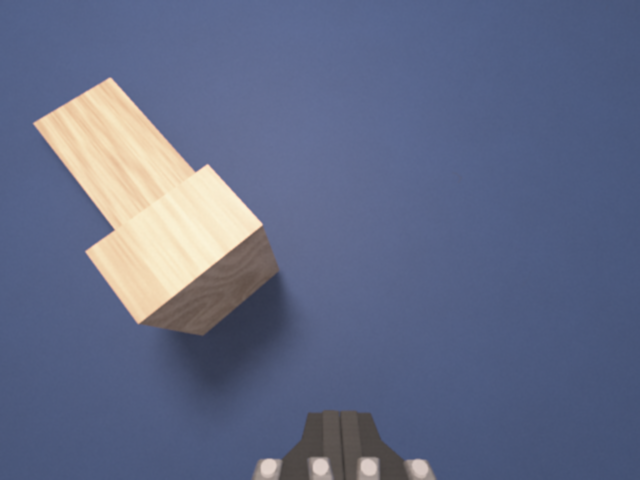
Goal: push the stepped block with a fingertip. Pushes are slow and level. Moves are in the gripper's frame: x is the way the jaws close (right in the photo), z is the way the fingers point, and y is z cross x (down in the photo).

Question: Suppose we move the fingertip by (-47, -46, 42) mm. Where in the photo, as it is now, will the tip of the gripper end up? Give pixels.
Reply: (223, 255)

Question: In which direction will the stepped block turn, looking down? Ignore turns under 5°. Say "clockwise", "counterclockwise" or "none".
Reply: none

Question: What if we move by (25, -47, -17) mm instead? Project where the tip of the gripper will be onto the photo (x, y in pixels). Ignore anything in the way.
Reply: (446, 360)

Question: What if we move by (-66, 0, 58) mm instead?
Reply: (201, 320)

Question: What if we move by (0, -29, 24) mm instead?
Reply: (338, 316)
